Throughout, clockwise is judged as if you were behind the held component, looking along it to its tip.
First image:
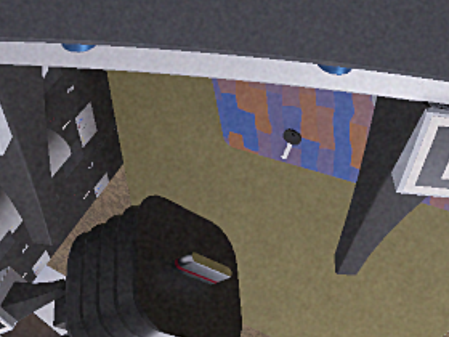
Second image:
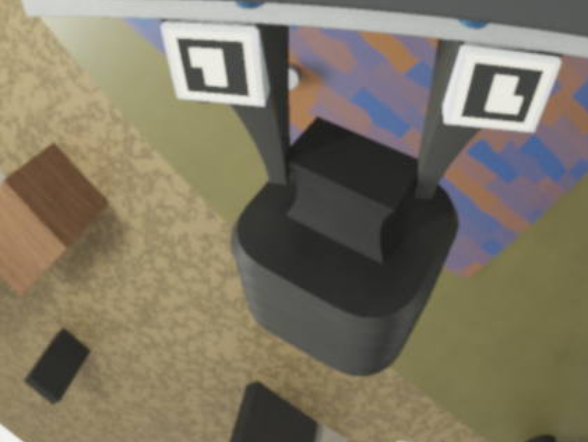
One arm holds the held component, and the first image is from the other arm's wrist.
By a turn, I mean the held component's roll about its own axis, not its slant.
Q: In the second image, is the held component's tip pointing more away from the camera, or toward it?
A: away
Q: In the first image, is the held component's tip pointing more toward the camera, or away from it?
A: toward
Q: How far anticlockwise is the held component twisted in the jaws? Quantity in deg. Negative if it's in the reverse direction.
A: -24
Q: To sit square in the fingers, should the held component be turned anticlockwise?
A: yes
